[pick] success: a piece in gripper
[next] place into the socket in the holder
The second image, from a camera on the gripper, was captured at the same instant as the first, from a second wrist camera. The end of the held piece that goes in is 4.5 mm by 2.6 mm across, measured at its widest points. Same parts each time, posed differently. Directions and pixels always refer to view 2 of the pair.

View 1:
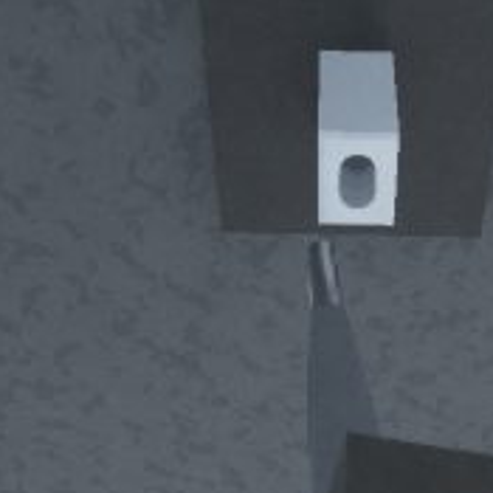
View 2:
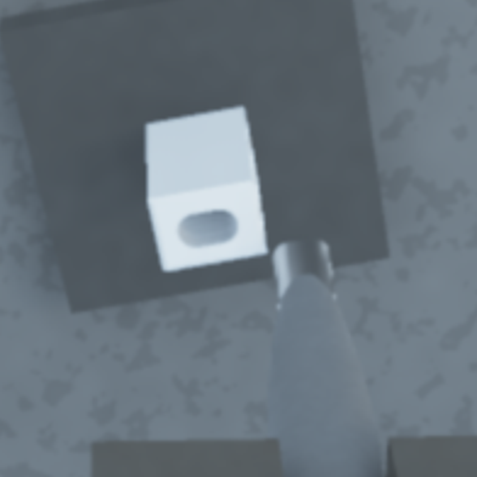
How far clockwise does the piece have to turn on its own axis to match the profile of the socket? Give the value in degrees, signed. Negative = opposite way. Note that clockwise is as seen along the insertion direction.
-0.8
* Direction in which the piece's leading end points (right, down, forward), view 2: [0.00, -0.45, 0.89]
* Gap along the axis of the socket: 1.3 mm

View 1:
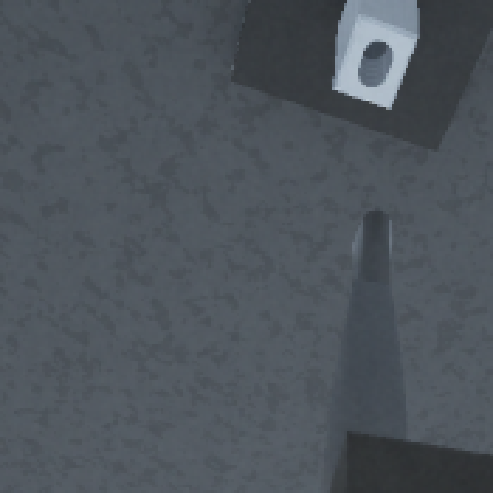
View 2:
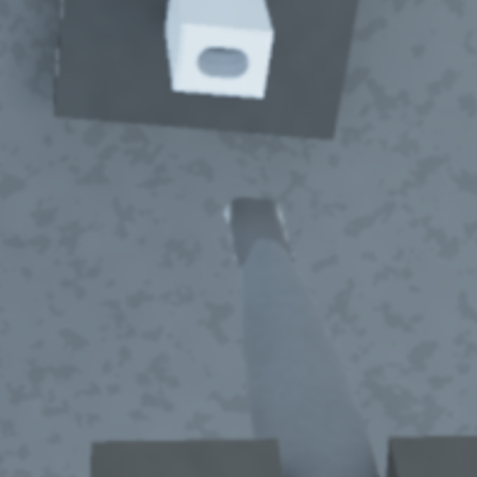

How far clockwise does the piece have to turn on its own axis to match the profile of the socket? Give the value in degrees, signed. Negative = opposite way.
-1.2
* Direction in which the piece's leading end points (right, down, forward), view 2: [-0.10, -0.54, 0.84]
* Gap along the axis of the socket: 29.6 mm

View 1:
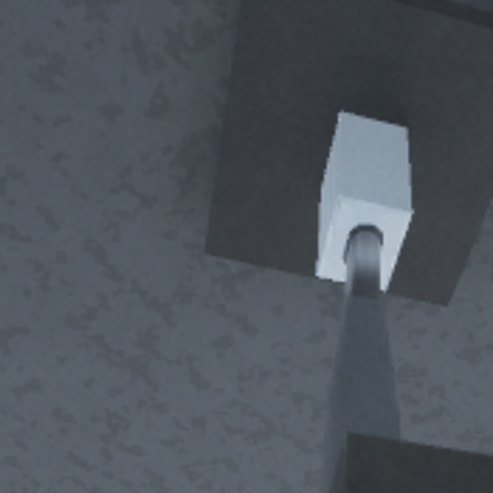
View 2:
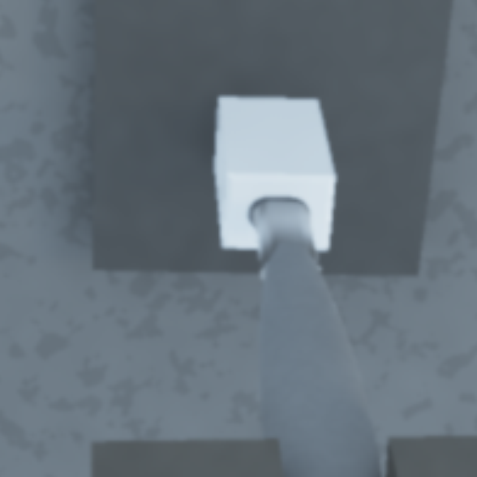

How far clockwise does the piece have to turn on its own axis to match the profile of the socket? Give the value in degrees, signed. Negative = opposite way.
0.0
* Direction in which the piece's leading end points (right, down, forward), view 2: [-0.04, -0.53, 0.85]
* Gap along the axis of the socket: 0.2 mm

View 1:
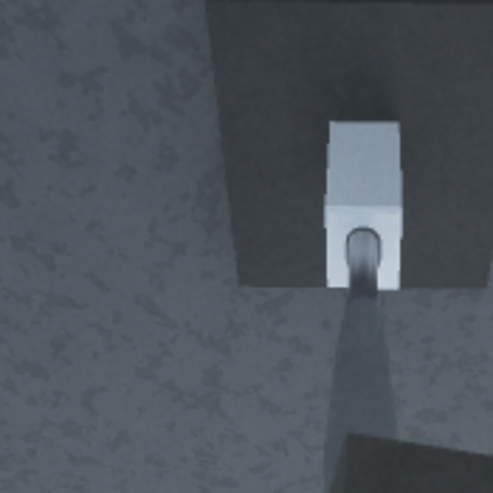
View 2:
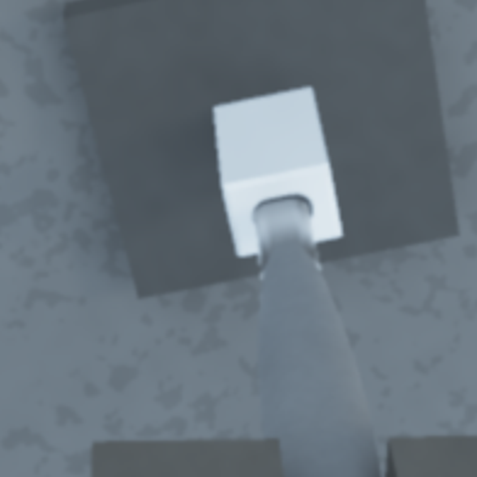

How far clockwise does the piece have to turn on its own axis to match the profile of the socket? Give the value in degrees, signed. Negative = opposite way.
0.0
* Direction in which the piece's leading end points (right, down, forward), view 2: [-0.04, -0.53, 0.85]
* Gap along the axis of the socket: 0.2 mm
